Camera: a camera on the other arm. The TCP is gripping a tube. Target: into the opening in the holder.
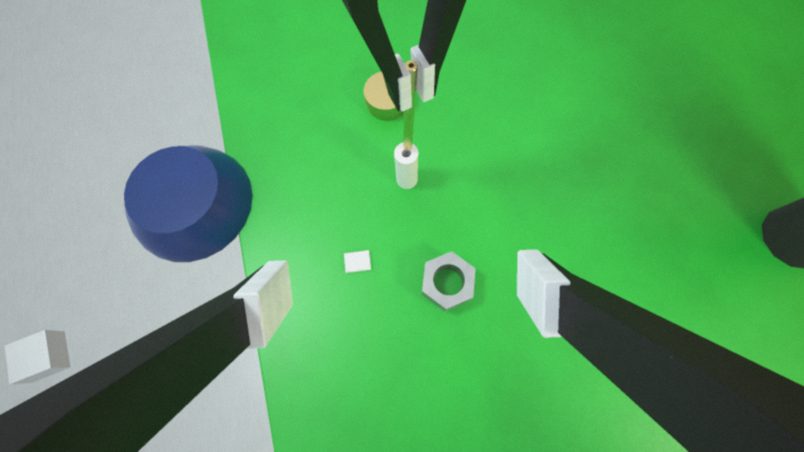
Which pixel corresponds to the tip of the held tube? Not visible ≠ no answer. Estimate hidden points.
[407, 146]
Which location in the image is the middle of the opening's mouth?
[406, 153]
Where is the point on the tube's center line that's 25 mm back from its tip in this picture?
[408, 129]
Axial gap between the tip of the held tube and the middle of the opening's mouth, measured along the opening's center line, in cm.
0.4 cm
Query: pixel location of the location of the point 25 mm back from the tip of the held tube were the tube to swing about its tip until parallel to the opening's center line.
[407, 129]
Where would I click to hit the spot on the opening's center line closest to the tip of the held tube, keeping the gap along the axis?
[406, 150]
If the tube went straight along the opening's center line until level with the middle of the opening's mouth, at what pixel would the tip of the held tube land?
[407, 148]
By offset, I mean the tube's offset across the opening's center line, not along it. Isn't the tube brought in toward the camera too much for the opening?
No
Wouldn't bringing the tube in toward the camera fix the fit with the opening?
Yes
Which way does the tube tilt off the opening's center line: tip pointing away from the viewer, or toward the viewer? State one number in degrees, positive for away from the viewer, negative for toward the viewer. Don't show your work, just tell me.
1
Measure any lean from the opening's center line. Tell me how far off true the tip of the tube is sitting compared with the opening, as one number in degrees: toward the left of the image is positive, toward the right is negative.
2°
